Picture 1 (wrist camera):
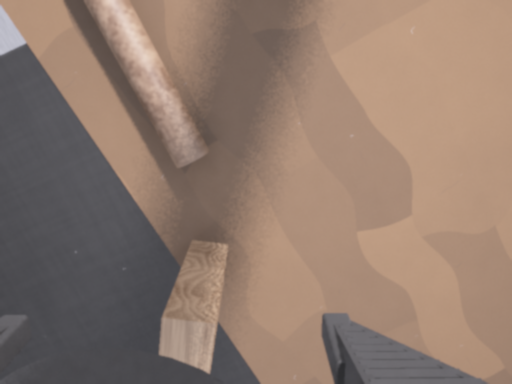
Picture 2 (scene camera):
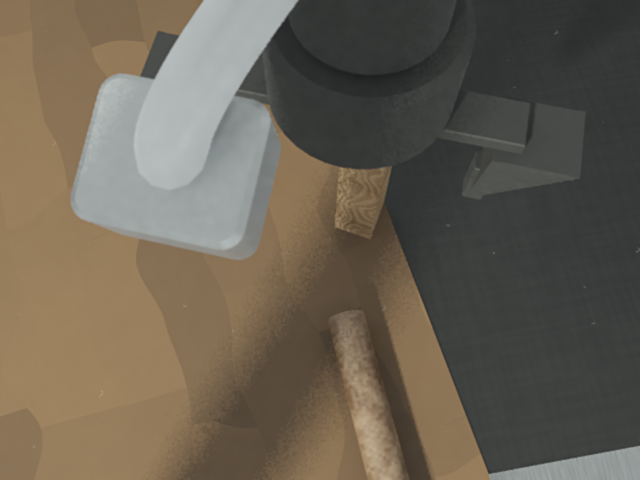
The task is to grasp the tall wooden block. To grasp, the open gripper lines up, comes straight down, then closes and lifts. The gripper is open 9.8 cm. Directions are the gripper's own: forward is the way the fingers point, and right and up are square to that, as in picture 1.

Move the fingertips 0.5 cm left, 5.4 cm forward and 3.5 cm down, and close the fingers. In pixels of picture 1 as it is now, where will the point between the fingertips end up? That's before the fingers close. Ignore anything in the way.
[189, 325]

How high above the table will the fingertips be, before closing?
7.4 cm

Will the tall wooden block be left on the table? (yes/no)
no
